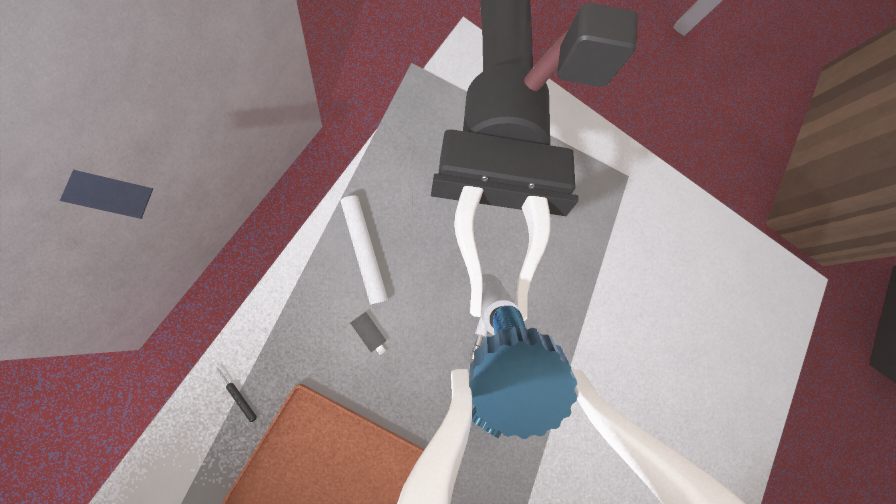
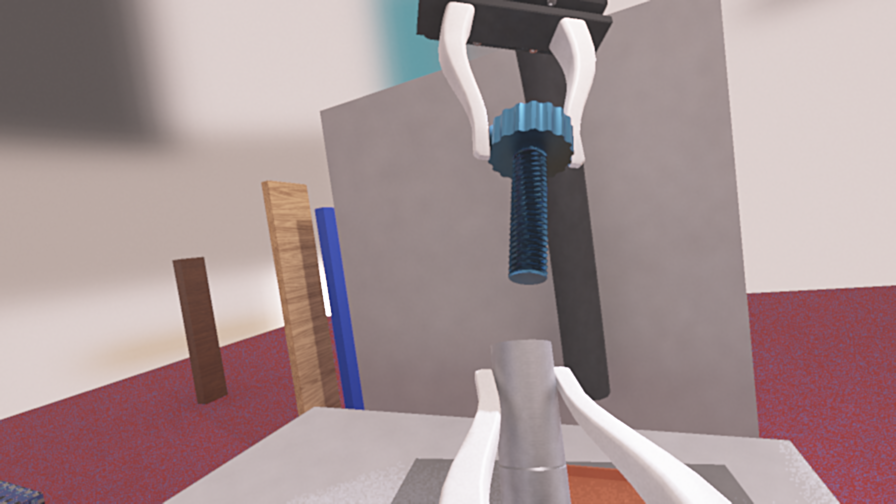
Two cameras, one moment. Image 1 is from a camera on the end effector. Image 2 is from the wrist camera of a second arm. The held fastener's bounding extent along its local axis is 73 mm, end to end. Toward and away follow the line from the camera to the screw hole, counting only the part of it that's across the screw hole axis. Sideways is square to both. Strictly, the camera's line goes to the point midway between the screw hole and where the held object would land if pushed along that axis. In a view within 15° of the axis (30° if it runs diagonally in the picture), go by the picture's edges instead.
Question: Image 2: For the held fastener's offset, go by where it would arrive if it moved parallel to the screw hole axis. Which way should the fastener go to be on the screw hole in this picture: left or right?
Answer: left
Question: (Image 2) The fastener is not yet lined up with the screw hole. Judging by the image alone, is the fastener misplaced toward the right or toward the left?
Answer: Toward the right
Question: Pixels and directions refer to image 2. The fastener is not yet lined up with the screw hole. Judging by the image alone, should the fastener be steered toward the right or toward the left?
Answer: Toward the left
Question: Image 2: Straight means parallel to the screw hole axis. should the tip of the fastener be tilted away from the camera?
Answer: yes
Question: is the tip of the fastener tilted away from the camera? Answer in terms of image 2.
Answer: no
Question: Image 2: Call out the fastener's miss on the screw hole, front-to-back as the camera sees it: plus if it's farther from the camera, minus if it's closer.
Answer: -8.0 mm
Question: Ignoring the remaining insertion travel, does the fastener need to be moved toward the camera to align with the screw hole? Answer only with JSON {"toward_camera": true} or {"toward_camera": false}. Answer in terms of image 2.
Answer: {"toward_camera": false}
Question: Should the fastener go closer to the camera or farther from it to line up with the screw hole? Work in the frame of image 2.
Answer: Farther
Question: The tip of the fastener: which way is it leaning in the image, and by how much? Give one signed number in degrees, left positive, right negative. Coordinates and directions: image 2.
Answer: 7°
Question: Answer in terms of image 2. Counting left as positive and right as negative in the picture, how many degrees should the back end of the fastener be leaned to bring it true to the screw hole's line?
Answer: 7°
